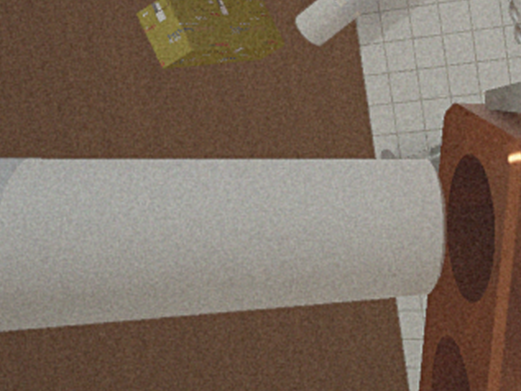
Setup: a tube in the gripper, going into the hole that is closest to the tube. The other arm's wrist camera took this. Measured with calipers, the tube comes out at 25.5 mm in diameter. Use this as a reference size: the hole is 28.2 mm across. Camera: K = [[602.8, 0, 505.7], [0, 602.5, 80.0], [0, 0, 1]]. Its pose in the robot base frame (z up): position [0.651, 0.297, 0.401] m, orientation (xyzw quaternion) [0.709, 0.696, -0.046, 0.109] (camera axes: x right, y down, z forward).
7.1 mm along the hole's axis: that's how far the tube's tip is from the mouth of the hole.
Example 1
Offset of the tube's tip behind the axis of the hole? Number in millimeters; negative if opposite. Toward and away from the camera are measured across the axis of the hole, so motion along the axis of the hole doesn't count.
+3.0

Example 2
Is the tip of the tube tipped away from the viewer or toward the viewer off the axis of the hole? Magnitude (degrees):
0 degrees

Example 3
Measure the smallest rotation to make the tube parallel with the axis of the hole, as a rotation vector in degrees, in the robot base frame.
[0, 0, 0]

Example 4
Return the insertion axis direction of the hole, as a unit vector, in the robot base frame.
[0.11, 0.82, -0.57]

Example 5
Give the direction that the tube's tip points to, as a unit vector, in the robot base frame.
[0.11, 0.82, -0.57]
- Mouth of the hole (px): (468,226)
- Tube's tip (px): (429,225)
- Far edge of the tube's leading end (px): (414,225)
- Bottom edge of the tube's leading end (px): (429,286)
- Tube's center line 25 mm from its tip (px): (293,230)
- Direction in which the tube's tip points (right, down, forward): [0.92, 0.05, 0.38]
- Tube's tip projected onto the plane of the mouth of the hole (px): (463,223)
